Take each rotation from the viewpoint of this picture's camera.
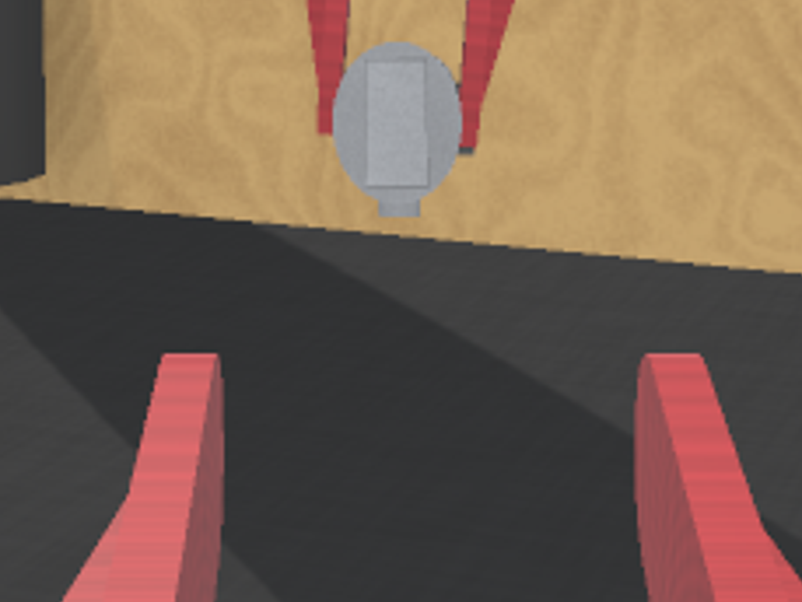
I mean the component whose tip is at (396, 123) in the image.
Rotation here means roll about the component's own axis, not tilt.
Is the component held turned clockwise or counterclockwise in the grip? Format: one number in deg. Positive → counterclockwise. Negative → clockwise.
5
